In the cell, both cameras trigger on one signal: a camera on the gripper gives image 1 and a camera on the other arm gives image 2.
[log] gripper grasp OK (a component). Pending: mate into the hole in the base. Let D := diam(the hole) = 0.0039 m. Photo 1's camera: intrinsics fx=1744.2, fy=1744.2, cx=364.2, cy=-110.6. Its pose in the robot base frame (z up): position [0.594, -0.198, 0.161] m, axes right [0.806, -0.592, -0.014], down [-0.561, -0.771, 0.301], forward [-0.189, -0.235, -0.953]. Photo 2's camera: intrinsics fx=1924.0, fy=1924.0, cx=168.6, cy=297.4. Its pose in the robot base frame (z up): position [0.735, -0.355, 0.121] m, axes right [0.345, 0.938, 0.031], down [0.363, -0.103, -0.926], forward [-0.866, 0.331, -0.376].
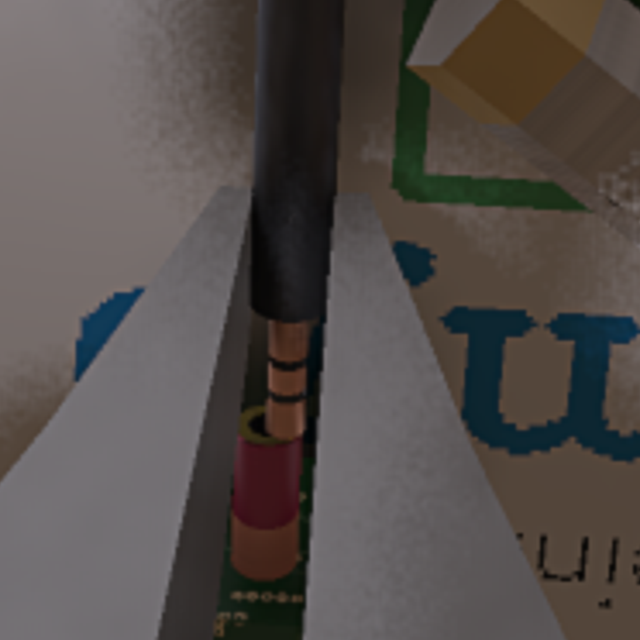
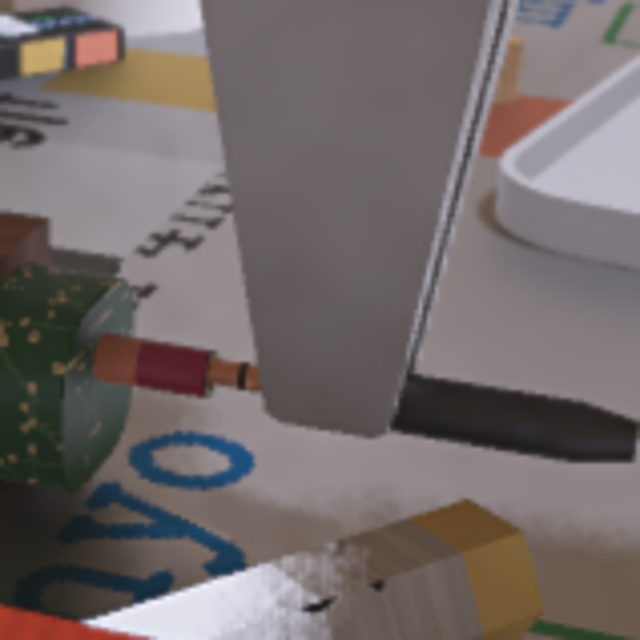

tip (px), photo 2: [209, 370]
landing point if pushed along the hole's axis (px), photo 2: [208, 370]
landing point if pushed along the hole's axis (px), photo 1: [285, 433]
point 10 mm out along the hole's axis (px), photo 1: [271, 332]
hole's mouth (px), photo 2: [212, 374]
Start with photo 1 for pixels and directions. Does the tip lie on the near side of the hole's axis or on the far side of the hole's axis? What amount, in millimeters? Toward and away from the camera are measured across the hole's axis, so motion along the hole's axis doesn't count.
near side, 1.3 mm
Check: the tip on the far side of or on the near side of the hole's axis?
near side
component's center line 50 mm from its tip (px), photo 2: [608, 437]
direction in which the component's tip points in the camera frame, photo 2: [-0.95, -0.15, 0.29]
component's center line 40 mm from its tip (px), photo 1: [300, 36]
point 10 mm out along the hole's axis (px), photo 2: [287, 387]
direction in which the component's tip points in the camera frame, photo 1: [-0.05, 0.95, 0.30]
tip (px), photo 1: [285, 432]
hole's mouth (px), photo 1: [268, 425]
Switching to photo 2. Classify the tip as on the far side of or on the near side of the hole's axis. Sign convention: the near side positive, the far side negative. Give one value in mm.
2.0
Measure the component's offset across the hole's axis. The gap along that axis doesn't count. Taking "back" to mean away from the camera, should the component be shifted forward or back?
back
